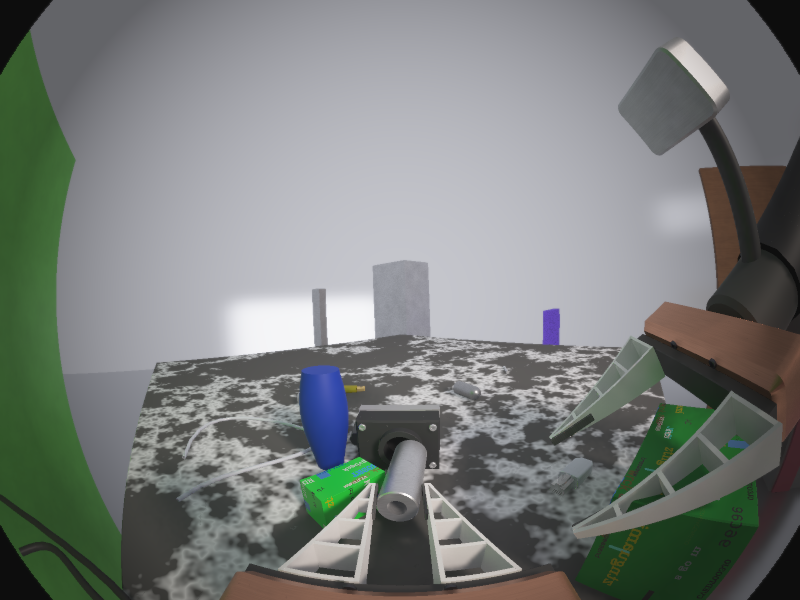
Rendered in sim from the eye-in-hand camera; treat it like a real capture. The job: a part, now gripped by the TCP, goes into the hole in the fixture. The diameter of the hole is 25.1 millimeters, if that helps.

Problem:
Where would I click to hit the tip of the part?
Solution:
x=410, y=453
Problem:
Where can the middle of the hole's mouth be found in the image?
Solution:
x=400, y=451
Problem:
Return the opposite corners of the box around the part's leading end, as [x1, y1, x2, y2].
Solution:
[394, 440, 426, 466]
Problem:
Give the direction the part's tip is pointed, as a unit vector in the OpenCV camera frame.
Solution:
[0.15, -0.01, 0.99]
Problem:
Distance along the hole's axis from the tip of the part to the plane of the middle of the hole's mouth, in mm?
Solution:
4 mm
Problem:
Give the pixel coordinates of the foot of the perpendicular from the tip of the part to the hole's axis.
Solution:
x=399, y=453
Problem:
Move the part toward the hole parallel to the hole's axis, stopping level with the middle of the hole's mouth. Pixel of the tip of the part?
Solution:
x=410, y=450
